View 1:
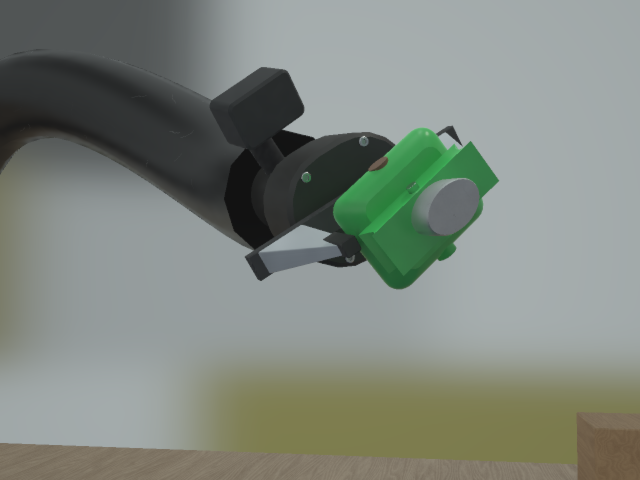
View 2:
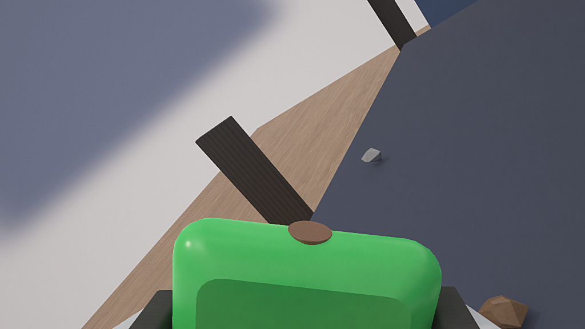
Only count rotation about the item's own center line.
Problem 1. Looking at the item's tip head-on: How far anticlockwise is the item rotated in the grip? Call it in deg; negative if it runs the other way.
9.5
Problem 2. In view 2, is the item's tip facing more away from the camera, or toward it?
Away
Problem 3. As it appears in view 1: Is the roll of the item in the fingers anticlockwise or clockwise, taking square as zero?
Anticlockwise
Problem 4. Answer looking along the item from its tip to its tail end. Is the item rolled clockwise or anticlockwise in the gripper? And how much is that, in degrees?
Anticlockwise, 9.5 deg
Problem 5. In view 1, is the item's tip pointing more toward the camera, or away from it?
Toward
